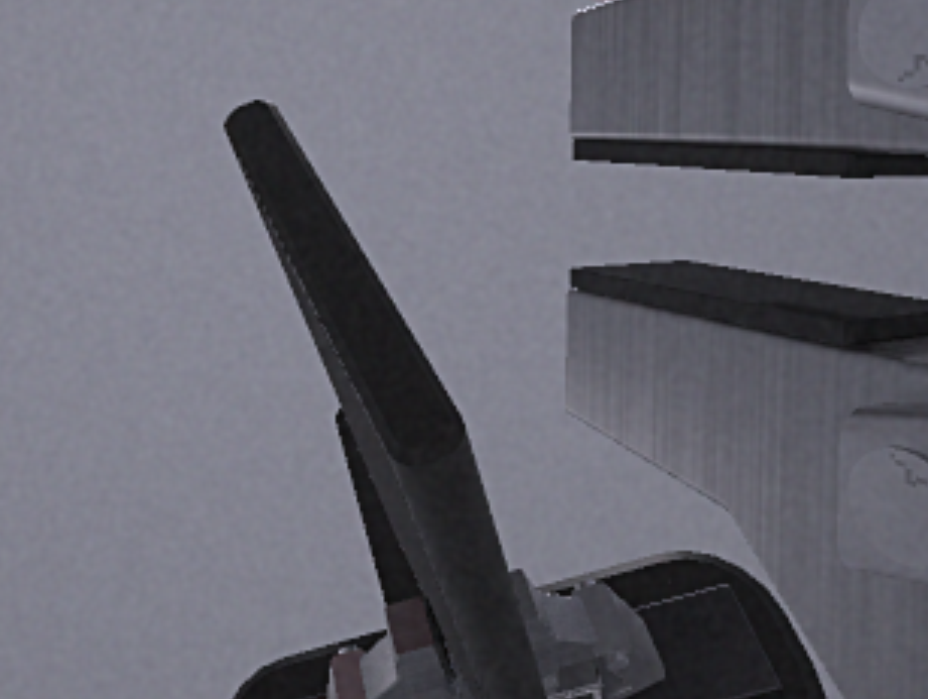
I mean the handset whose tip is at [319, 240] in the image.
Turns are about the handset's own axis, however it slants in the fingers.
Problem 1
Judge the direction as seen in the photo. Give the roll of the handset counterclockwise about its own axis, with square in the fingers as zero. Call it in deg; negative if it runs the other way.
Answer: 10.1

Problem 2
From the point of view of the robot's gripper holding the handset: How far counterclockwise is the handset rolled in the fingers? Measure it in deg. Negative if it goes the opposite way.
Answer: -10.1

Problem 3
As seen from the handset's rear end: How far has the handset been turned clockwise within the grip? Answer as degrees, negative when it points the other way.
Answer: 10.1

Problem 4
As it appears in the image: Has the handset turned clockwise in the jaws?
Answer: No
